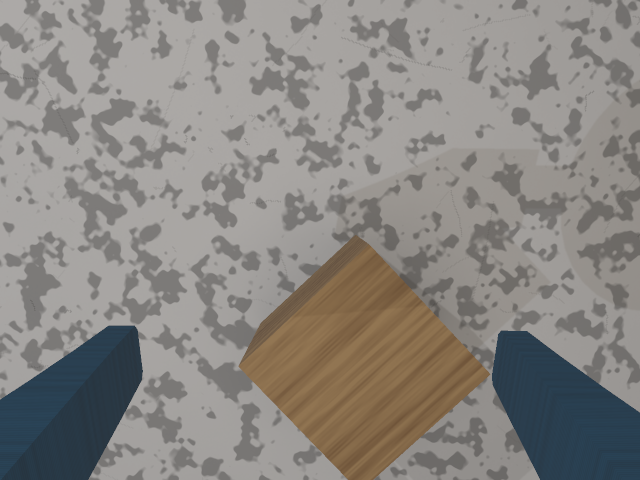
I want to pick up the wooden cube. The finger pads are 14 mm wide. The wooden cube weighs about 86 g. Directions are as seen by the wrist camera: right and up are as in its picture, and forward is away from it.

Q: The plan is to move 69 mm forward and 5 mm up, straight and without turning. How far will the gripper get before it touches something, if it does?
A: About 24 mm
